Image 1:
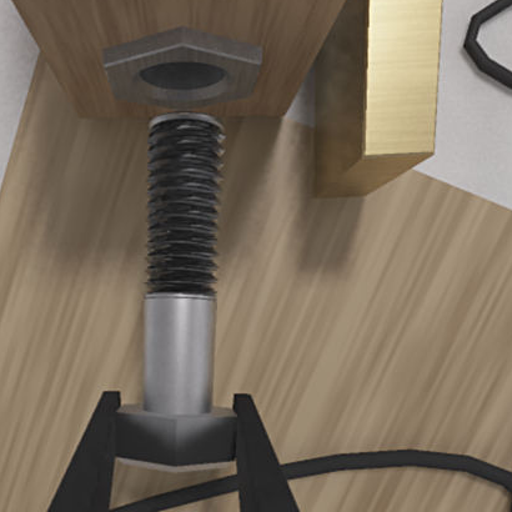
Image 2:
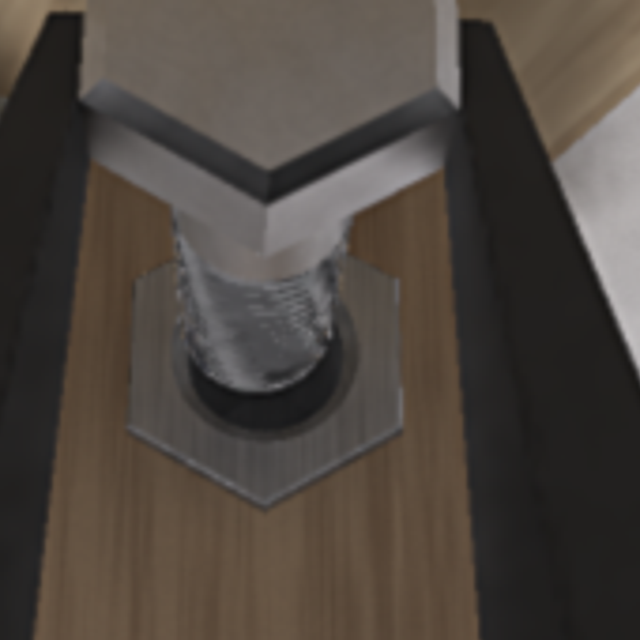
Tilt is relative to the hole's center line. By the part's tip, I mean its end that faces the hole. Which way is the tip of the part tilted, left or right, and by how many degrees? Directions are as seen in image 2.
Left, 2 degrees

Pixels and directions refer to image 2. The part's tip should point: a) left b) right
b

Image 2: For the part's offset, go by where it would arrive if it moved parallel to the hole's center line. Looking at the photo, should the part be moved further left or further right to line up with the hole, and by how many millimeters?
Further right, 0.9 mm

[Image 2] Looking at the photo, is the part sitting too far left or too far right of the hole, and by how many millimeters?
Too far left, 0.9 mm

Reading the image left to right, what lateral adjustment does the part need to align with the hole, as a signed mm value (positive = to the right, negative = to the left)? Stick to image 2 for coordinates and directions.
+0.9 mm

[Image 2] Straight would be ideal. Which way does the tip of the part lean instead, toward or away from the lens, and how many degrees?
Away from the lens, 4°

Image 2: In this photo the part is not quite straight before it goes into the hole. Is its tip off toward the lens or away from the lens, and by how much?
Away from the lens, 4°
